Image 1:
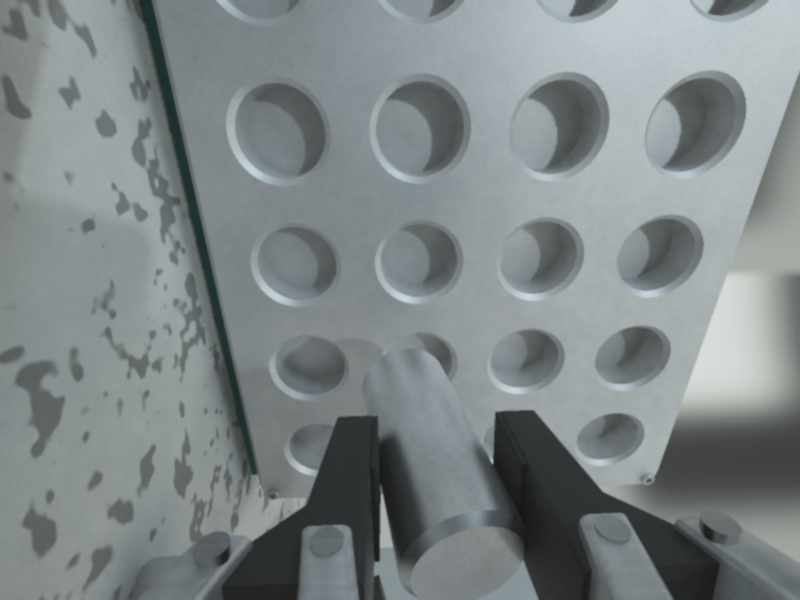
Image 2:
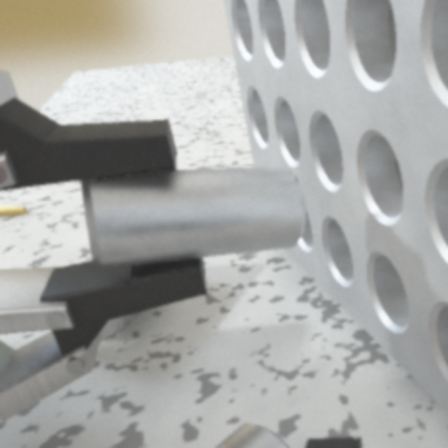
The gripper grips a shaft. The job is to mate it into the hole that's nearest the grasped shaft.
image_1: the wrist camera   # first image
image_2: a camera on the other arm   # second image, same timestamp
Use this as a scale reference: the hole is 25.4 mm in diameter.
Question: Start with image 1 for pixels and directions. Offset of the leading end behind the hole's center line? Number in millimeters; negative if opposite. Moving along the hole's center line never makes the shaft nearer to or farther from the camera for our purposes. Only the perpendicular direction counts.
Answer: -12
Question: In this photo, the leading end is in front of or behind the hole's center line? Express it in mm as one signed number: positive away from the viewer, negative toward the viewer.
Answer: -12
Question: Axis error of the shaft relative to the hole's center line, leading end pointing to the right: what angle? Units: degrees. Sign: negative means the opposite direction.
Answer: -10
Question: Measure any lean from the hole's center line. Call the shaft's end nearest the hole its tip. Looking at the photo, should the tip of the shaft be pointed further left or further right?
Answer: It should be pointed further right.
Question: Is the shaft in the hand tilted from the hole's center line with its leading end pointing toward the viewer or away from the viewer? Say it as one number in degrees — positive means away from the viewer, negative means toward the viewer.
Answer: -1
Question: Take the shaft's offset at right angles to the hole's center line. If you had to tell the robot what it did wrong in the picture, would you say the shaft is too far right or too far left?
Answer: I'd say it's too far left.
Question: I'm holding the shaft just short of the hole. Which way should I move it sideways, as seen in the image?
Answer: Right.
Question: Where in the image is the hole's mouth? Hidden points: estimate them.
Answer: [418, 366]
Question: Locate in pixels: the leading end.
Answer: [402, 380]
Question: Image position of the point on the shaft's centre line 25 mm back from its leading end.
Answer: [424, 441]
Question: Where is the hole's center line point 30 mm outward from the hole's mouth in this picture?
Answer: [426, 423]
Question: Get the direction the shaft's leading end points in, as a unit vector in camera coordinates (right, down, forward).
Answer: [-0.20, -0.41, 0.89]
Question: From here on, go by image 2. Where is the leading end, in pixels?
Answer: [292, 207]
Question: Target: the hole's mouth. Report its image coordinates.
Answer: [378, 178]
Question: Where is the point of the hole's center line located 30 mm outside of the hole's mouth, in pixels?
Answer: [284, 200]
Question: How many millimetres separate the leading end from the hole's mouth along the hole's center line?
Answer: 24 mm
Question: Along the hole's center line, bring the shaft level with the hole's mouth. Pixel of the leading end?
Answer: [362, 190]
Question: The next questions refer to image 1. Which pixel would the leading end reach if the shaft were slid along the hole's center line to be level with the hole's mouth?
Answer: [399, 339]
